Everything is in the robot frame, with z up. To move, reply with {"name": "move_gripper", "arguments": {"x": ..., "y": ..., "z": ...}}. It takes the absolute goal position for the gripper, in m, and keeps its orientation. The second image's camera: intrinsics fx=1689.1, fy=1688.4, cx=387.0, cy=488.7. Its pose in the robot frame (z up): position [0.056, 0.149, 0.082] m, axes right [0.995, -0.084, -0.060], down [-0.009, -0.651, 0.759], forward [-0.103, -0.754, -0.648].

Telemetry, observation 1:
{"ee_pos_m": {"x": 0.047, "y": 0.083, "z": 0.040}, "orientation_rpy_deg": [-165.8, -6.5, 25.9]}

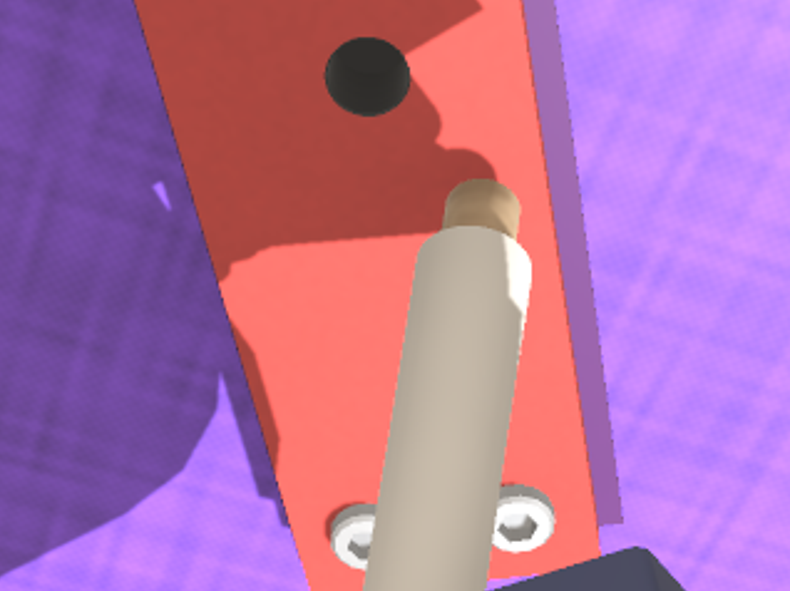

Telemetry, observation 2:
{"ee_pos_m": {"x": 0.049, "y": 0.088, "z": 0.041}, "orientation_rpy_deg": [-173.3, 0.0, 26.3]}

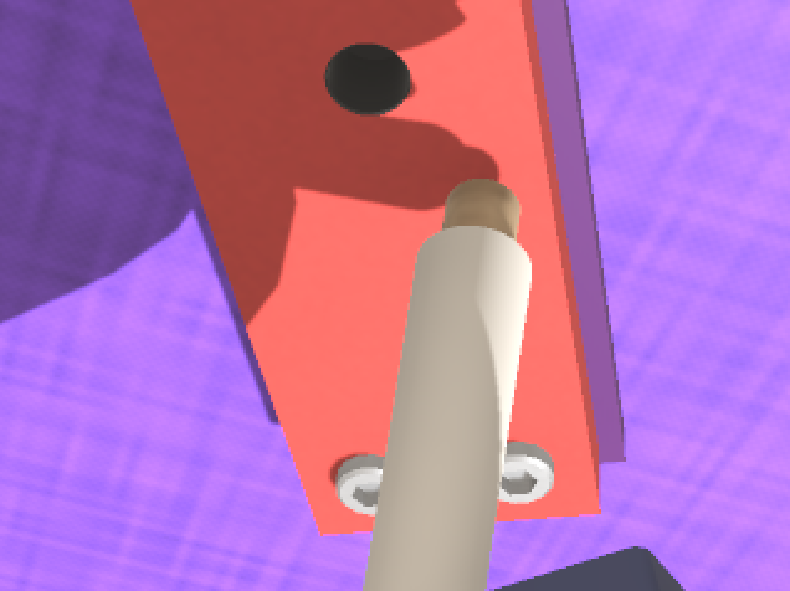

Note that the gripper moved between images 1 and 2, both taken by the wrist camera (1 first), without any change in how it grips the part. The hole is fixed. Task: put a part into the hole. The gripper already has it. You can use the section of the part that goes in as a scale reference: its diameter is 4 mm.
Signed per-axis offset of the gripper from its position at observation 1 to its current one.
{"x": 0.002, "y": 0.005, "z": 0.001}
